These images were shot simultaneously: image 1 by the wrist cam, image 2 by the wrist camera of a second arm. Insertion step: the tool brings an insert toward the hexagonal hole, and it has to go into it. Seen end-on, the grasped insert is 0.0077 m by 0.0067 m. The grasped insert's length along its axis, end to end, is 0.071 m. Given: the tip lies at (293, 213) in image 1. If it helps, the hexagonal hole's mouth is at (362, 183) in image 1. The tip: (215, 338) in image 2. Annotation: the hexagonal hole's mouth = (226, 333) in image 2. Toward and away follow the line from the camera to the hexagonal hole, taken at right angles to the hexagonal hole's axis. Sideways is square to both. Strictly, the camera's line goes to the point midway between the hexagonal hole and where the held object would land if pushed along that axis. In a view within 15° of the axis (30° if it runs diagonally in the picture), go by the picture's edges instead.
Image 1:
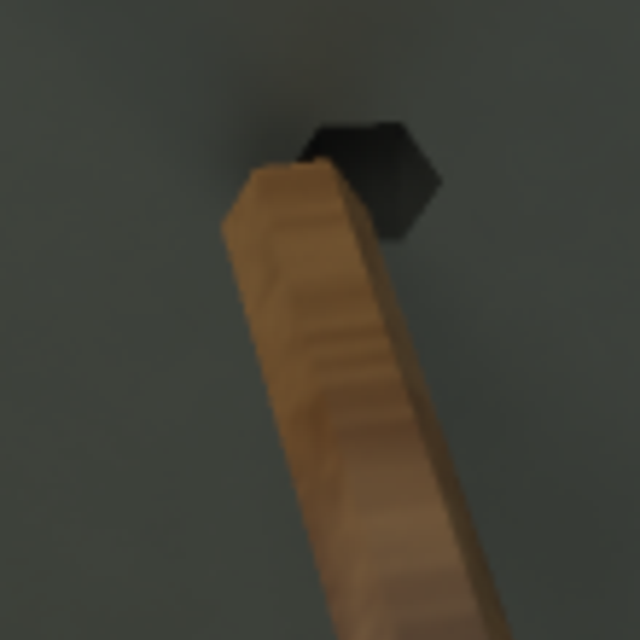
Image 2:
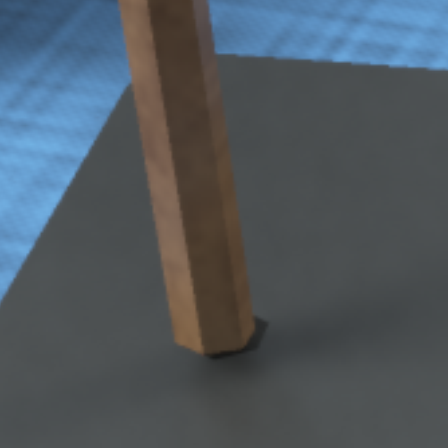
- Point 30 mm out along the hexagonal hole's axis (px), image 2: (162, 62)
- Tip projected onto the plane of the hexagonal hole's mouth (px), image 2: (220, 356)
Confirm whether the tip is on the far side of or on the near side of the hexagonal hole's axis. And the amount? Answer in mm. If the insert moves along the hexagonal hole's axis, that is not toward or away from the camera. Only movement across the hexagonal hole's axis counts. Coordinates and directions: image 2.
Near side, 3.5 mm
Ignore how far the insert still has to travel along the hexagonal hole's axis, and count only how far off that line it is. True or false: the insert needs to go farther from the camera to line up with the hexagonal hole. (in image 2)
True
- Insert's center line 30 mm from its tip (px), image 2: (169, 37)
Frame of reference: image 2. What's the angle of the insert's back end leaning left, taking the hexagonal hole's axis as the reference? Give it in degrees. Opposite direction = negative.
-4
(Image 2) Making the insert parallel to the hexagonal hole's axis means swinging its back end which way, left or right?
Left
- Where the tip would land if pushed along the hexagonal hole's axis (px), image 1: (292, 191)
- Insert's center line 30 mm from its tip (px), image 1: (407, 581)
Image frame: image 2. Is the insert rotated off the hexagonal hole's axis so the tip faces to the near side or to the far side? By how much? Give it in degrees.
Near side, 9°
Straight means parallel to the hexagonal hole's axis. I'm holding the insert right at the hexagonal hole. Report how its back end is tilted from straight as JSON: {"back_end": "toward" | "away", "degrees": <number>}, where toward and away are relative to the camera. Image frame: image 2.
{"back_end": "away", "degrees": 9}
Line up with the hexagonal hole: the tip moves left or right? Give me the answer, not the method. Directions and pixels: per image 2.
Right
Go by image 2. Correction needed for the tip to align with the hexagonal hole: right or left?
Right
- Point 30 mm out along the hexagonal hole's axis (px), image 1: (376, 549)
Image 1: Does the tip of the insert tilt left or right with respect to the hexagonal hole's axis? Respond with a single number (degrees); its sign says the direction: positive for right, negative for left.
-10
